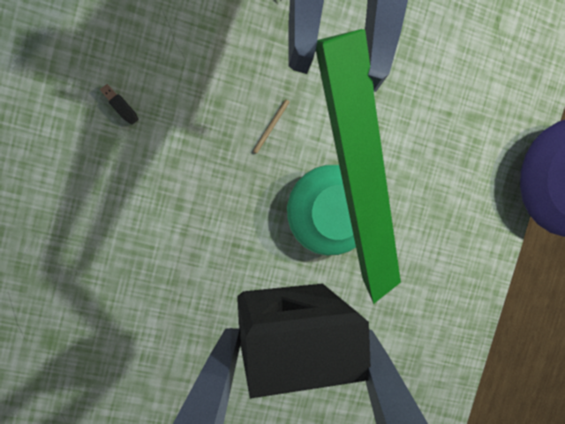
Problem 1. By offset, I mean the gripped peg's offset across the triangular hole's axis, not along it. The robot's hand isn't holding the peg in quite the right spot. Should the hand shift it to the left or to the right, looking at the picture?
It should shift it to the left.
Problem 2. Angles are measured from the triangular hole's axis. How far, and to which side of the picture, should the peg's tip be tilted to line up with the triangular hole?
9° to the left
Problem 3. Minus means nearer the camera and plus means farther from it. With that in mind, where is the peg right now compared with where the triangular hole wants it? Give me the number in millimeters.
+6 mm
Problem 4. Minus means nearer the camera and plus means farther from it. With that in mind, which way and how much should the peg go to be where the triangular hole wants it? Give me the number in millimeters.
-6 mm
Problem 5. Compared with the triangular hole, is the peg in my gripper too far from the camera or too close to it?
It's too far from the camera.
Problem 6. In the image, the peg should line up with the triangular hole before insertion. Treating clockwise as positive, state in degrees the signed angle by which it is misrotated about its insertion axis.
-20°
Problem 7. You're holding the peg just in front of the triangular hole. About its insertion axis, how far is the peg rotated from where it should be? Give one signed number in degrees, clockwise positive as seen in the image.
-20°
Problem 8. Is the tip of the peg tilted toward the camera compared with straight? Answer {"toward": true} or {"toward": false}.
{"toward": false}
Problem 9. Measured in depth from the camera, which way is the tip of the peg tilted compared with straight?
Away from the camera
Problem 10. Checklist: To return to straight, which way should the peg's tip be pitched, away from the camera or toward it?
The tip should be pitched 26° toward the camera.
